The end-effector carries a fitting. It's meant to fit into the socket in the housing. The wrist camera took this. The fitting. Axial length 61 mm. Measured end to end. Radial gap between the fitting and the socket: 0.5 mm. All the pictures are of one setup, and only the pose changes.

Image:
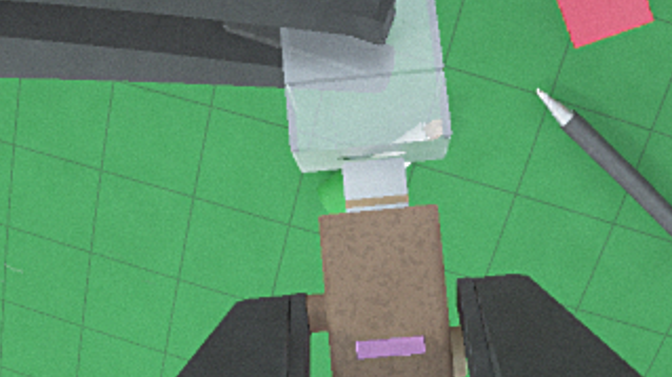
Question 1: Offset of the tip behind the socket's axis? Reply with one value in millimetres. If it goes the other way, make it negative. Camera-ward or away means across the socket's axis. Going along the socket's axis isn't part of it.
0.0
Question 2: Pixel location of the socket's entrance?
x=372, y=156

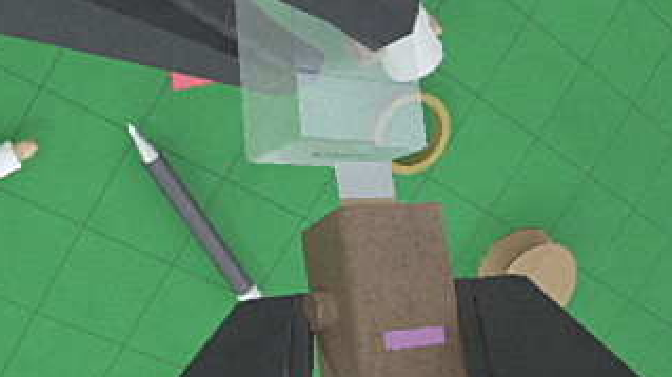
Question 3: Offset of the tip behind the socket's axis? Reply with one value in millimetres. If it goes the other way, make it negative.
-0.7
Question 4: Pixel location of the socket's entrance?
x=337, y=155

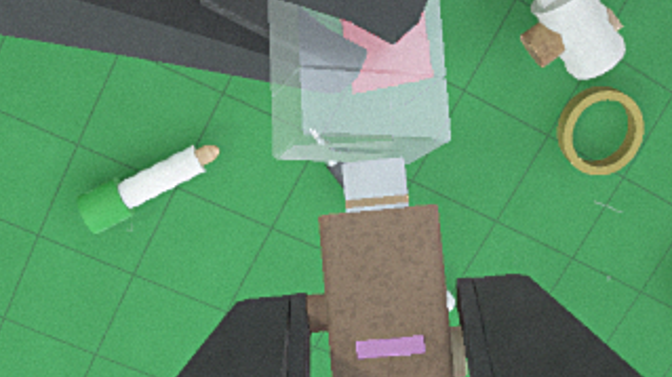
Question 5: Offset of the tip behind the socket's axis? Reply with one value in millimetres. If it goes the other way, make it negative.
-1.0
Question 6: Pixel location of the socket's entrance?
x=360, y=150

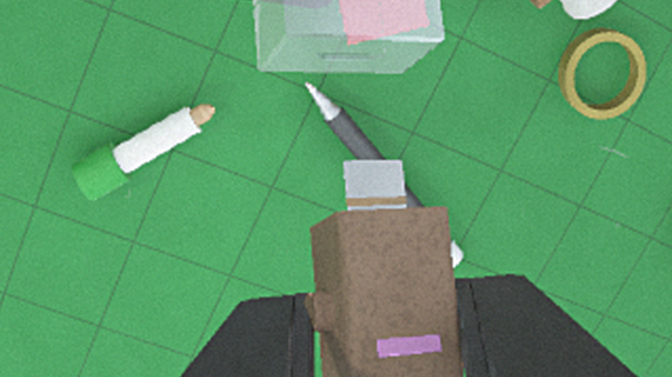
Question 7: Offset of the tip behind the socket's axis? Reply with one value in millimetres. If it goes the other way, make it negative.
8.1
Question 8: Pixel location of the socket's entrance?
x=349, y=56

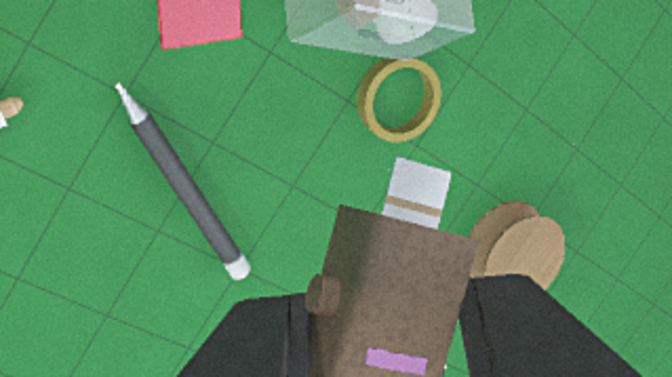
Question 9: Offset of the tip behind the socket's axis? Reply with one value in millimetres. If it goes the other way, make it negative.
4.2
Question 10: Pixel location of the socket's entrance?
x=383, y=37

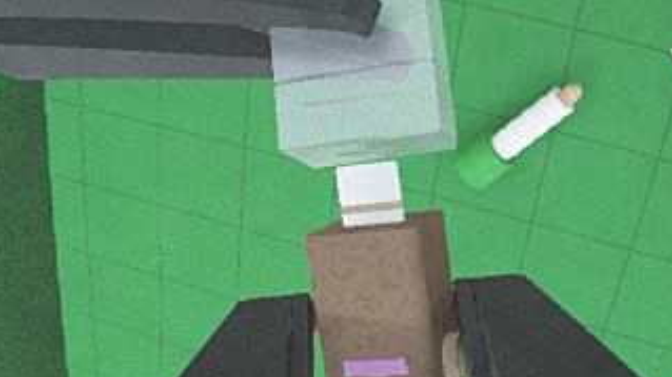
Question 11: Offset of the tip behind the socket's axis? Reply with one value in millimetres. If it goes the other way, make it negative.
-1.1
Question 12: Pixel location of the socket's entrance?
x=372, y=151

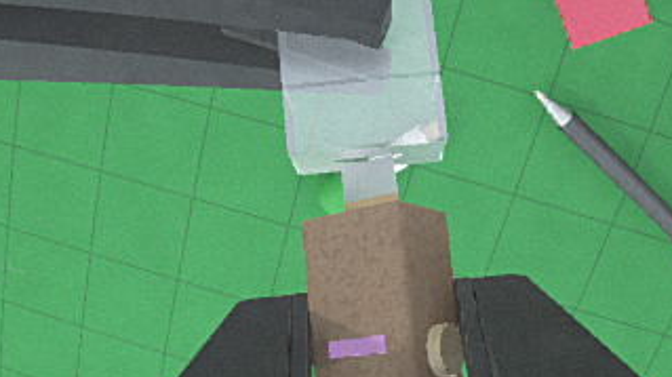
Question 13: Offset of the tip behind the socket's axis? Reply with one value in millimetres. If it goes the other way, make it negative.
-0.1
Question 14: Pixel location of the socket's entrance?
x=369, y=158

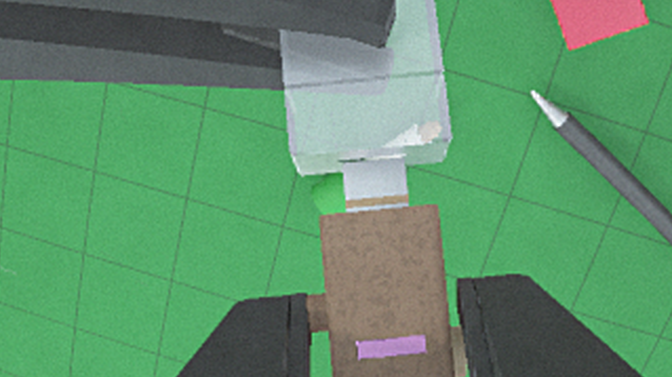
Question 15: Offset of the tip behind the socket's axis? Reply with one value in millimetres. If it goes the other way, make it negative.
0.4
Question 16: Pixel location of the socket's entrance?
x=371, y=159
